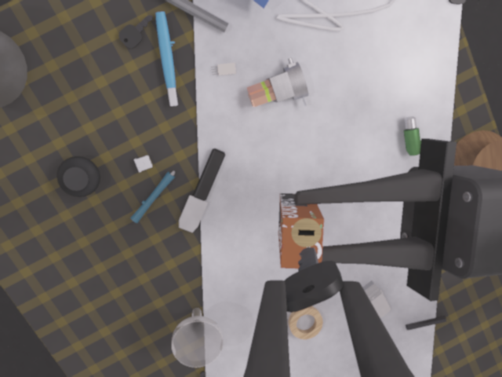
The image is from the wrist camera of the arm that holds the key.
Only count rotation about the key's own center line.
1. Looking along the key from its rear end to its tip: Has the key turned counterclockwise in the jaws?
Yes
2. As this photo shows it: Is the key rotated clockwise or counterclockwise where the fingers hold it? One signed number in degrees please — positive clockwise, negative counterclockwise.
-26
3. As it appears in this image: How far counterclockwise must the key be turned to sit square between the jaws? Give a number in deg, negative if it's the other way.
-26
